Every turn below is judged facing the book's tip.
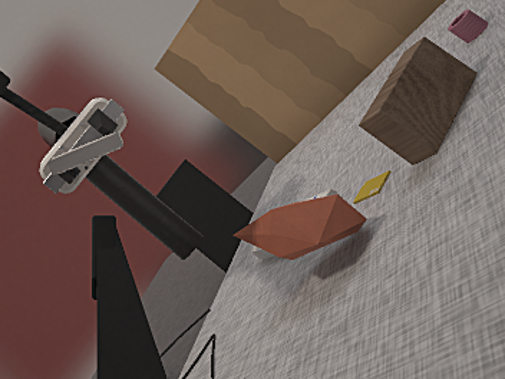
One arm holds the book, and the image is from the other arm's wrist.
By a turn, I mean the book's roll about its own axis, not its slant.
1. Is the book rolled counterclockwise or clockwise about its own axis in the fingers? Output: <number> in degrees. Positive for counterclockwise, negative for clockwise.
-28
